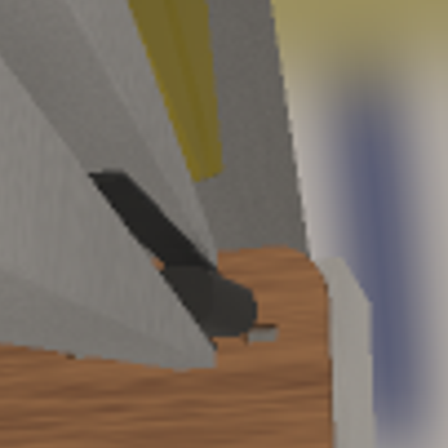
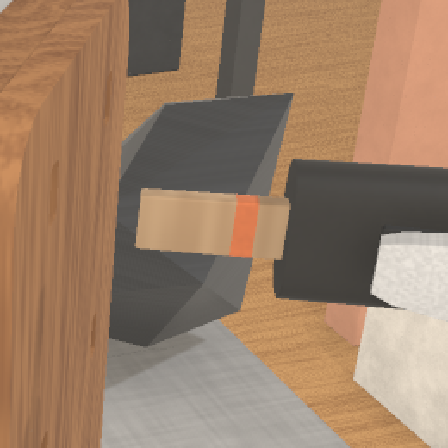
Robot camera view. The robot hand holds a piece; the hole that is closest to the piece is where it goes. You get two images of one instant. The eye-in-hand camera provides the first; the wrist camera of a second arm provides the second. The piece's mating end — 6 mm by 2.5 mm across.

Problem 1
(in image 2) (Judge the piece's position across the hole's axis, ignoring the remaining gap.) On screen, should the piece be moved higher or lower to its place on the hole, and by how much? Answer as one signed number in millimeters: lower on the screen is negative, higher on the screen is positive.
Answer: +1.6 mm
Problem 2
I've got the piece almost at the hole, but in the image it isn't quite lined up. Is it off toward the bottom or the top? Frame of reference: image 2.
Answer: bottom
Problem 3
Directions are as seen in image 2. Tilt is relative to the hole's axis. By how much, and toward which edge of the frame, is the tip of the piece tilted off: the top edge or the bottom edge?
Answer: 2° toward the bottom edge
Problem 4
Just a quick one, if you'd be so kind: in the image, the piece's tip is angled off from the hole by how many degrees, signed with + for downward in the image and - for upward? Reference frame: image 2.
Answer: +2°
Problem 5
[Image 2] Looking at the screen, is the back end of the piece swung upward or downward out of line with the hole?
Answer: upward
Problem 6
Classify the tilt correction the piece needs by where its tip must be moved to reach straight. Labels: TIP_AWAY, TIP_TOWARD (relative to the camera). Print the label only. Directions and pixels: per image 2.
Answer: TIP_AWAY
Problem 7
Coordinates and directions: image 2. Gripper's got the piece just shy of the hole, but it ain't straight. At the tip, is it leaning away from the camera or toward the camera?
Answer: Toward
